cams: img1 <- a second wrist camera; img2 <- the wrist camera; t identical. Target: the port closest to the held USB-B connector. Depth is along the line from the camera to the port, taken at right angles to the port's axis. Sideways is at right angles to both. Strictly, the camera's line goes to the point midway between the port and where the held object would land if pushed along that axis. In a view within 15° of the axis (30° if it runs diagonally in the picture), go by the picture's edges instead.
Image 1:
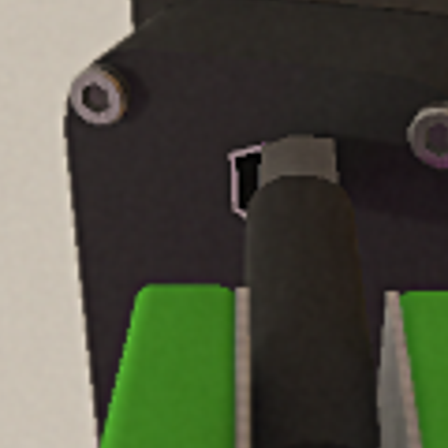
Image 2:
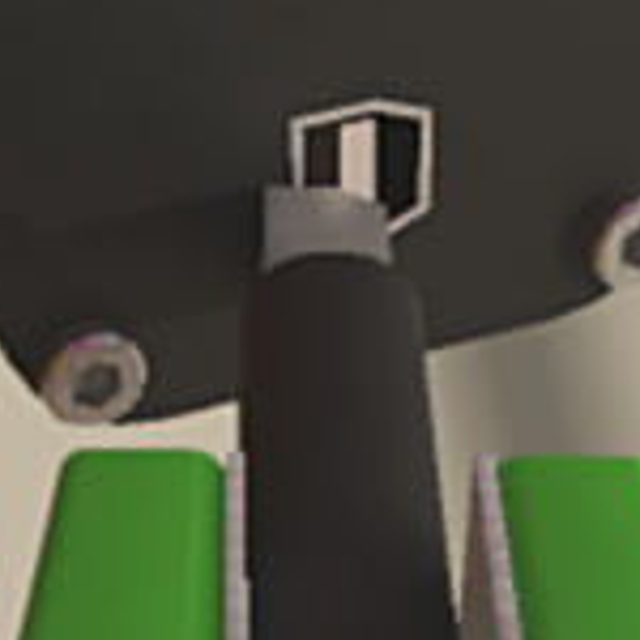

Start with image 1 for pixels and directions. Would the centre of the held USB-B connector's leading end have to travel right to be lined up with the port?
no

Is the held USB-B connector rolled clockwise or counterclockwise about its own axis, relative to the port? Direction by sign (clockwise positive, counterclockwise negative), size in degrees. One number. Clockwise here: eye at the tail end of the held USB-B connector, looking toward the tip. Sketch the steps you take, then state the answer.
Across its tip, its midline runs from (260, 169) to (330, 171)
Matched to the port, that would run from (260, 171) to (330, 168)
So it's rolled about 4° clockwise
So: 4

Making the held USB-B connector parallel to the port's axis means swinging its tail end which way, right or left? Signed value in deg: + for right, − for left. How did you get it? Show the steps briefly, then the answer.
Tip at (295, 170)
30 mm back along its center line: (305, 335)
If it were straight, that would be at (177, 308)
The difference has a component of 114.1 px right
At about 11.6 px/mm, that's 114.1 / 11.6 = 9.8 mm
Its tail end leans asin(9.8 / 30) = 19° that way, so its tip points left
So: -19

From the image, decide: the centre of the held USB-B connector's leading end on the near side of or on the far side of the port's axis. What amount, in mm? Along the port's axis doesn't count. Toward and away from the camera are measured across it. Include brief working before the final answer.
Image 1: tip at (295, 170), port at (271, 187)
Image 2: tip at (322, 244), port at (362, 175)
Let g be the gap along the axis, d the offset away from image 1's camera, and s the offset to the right in image 1
s ≈ 0.7 mm
In image 1 it looks -3.0 mm out along the axis: 0.54 g + 0.84 d = -3.0
In image 2 it looks 1.5 mm out along the axis: 0.61 g - 0.23 d - 0.76 s = 1.5
Solving: g = 1.6 mm, d = -4.6 mm
So: near side, 4.6 mm
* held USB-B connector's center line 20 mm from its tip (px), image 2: (332, 416)
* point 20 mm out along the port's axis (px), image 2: (508, 339)
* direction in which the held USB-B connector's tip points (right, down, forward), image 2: [0.03, -0.61, 0.79]
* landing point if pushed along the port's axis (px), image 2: (313, 232)
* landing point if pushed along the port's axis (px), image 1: (300, 164)
